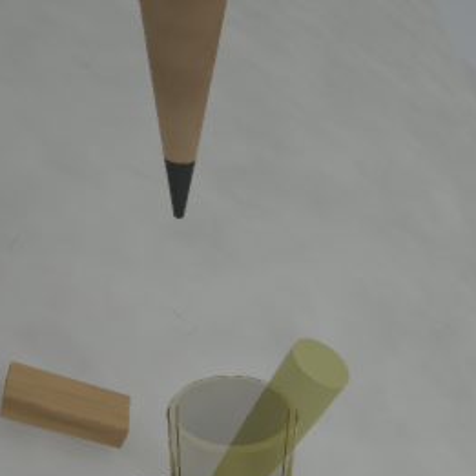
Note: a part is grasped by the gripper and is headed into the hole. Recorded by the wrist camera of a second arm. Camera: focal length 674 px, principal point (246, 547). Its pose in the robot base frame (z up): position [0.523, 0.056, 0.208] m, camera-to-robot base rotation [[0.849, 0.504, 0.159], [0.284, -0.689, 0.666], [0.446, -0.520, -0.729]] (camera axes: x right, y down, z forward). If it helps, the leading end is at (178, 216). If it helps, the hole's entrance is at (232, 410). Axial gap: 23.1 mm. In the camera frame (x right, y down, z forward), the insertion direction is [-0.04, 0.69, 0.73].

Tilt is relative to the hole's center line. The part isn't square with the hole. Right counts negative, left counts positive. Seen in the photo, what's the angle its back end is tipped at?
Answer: -3°
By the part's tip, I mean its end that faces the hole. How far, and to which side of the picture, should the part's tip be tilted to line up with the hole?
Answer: 3° to the right
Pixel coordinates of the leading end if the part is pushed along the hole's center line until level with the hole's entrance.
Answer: (183, 336)
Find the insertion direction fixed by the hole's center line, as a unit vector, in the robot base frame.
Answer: [0.43, 0.00, -0.90]
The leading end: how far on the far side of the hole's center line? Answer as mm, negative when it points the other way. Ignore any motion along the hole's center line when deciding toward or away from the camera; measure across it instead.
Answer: +25.2
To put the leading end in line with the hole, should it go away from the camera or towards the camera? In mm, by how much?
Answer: 25.2 mm towards
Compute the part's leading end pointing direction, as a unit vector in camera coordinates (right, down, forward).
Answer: [-0.10, 0.62, 0.78]
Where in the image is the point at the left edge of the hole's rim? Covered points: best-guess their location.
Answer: (175, 410)
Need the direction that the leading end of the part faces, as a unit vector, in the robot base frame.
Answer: [0.36, 0.06, -0.93]
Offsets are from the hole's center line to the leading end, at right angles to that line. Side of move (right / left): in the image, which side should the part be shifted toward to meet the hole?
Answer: Right
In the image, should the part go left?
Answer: No
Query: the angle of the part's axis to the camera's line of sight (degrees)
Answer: 65
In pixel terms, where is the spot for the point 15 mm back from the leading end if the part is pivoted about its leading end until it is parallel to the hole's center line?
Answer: (175, 118)
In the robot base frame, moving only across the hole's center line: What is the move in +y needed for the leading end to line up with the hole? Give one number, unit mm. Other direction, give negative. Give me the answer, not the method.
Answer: -20.8
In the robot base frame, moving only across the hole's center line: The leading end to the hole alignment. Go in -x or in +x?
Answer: +x
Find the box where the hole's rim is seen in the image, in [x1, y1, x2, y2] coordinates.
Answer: [175, 378, 289, 445]
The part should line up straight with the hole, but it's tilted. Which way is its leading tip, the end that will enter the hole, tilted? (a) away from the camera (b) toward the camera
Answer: a
